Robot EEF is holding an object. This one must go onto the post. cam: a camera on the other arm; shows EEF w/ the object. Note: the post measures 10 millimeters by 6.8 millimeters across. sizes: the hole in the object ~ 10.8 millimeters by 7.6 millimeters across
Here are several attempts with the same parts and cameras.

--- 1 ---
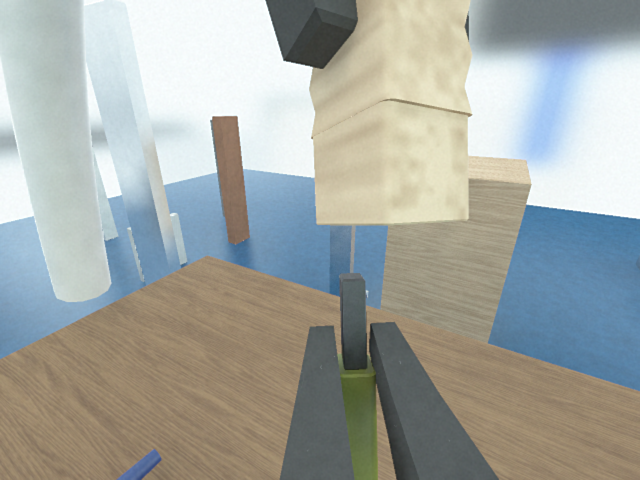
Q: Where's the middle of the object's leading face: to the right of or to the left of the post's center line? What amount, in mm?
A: Right, 8.1 mm

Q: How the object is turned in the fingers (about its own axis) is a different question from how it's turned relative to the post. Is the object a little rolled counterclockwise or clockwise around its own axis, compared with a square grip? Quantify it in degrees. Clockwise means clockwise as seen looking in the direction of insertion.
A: 0.0°

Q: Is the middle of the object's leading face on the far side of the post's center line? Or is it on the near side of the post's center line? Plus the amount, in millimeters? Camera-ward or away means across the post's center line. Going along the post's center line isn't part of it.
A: Near side, 32.6 mm

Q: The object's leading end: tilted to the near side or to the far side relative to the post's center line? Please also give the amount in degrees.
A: Near side, 0.2°

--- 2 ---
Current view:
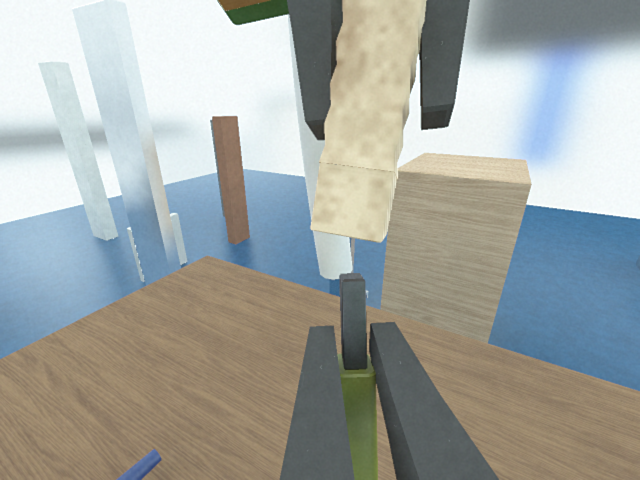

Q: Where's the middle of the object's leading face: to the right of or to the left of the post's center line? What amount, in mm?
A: Right, 0.3 mm

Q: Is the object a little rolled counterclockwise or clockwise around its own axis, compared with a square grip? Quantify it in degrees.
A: Clockwise, 0.2°

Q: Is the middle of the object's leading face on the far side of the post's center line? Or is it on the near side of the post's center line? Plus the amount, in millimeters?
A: Near side, 3.1 mm

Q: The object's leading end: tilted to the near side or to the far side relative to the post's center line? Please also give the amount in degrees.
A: Far side, 3.6°

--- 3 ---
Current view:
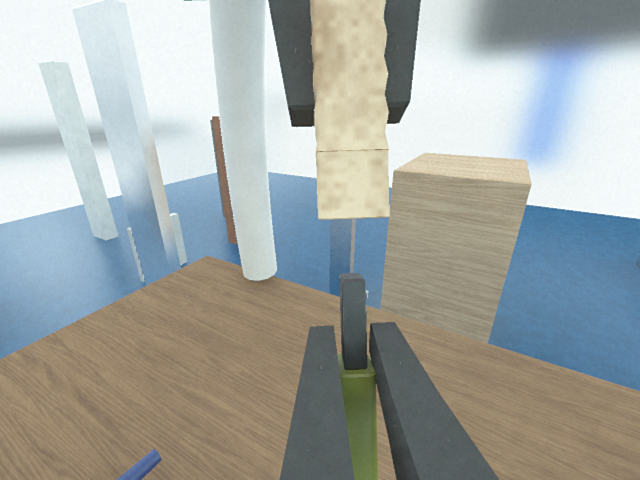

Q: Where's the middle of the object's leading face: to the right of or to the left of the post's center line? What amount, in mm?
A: 0.0 mm

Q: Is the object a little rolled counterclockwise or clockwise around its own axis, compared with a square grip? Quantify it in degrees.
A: 0.0°

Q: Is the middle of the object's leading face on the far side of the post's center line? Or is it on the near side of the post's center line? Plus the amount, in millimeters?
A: 0.0 mm

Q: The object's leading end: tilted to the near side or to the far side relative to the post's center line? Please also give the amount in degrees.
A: 0.0°

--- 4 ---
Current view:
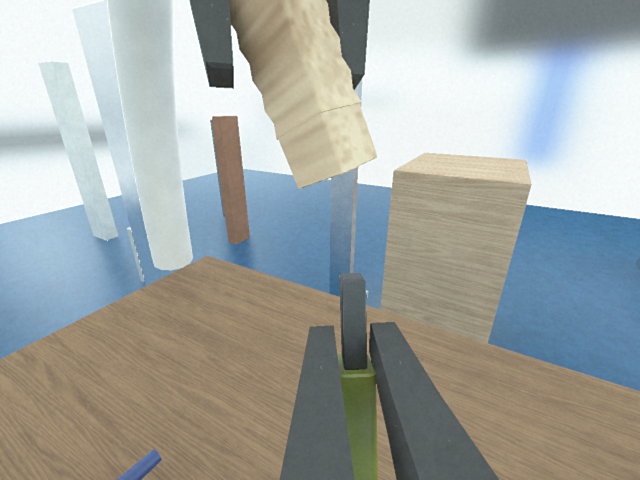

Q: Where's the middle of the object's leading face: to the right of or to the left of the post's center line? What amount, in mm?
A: Left, 3.5 mm

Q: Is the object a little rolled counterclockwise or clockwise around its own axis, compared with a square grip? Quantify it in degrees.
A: Counterclockwise, 28.1°

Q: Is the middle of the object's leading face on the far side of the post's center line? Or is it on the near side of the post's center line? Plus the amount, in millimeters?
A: Far side, 11.0 mm

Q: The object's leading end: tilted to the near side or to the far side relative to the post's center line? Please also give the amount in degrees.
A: Far side, 10.3°

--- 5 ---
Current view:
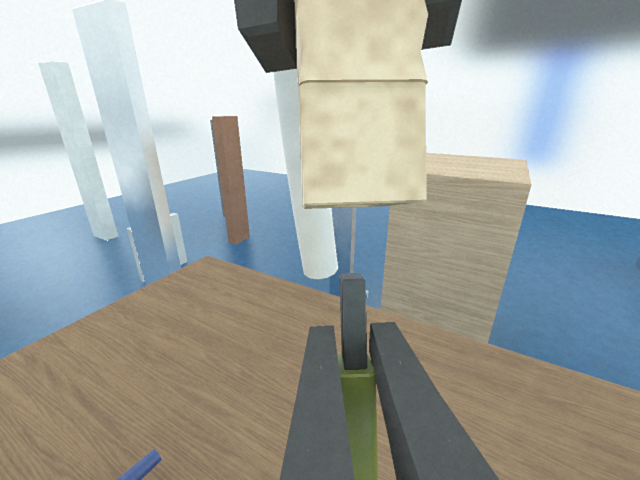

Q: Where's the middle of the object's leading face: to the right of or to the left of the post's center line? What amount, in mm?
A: Right, 1.1 mm

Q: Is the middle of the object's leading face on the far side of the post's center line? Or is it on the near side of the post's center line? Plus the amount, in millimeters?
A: Near side, 34.4 mm

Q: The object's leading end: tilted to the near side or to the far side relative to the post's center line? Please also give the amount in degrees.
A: 0.0°

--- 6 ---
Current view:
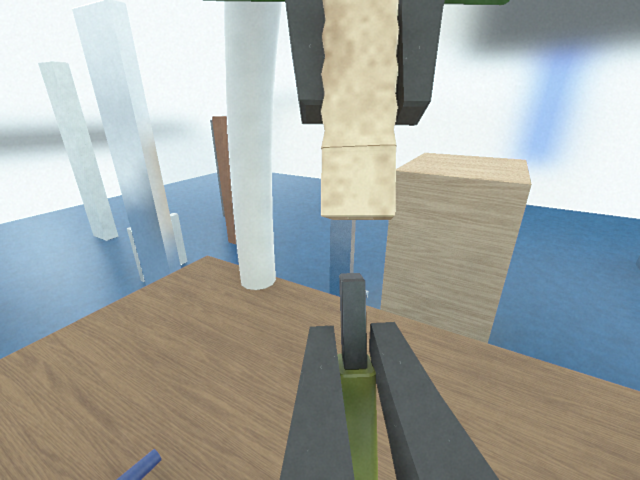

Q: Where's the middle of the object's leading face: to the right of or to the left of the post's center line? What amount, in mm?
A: Right, 2.7 mm

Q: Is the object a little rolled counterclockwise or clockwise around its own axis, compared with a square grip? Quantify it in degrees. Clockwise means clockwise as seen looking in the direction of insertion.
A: Clockwise, 10.8°

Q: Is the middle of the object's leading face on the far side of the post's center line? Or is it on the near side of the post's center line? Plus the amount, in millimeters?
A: Near side, 2.9 mm

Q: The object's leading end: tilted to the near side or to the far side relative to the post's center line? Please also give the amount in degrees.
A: Near side, 3.4°

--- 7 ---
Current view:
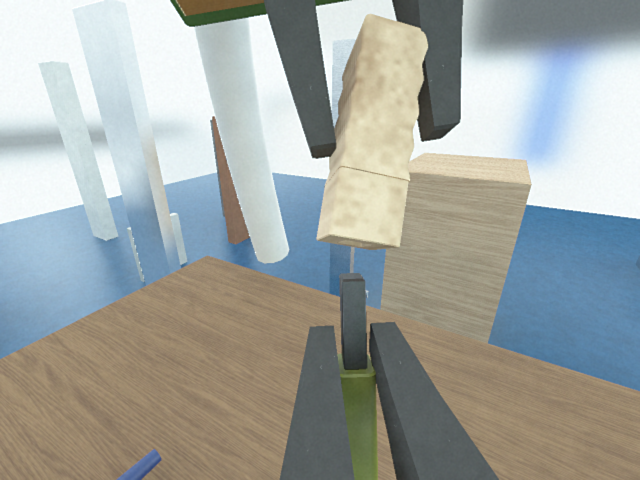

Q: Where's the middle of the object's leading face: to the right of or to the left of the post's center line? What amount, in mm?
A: Right, 0.9 mm

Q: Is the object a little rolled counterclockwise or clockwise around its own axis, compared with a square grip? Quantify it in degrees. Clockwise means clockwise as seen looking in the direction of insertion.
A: Counterclockwise, 11.6°

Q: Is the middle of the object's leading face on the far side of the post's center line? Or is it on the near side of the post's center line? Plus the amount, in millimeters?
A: Near side, 4.1 mm

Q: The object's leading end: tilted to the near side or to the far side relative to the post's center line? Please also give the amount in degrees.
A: Near side, 11.1°

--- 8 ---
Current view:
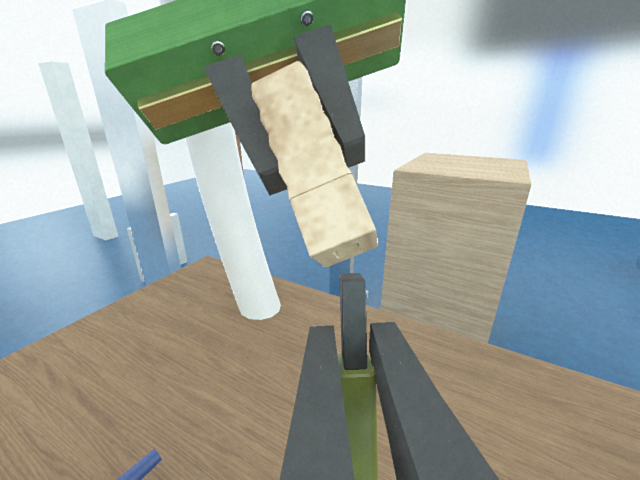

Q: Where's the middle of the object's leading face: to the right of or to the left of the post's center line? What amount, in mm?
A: Left, 1.0 mm

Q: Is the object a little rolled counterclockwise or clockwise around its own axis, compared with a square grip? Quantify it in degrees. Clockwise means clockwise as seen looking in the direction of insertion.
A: Clockwise, 8.8°

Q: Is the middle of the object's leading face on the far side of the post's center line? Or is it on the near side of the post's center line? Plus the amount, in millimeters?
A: Near side, 1.3 mm

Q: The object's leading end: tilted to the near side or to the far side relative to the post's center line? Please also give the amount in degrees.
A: Near side, 19.9°
